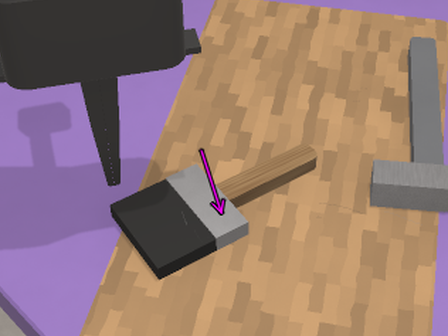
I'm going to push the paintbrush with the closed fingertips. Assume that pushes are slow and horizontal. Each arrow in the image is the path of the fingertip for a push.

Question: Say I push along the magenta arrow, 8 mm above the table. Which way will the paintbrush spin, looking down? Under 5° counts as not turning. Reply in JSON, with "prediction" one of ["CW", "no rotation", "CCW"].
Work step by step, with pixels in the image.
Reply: The push goes from [201, 150] to [221, 212].
In the image, it goes mostly down.
The center of mass is at [206, 205].
The push's line passes right of the center of mass.
Pushing down, right of the center of mass, turns it clockwise.
Answer: {"prediction": "CW"}
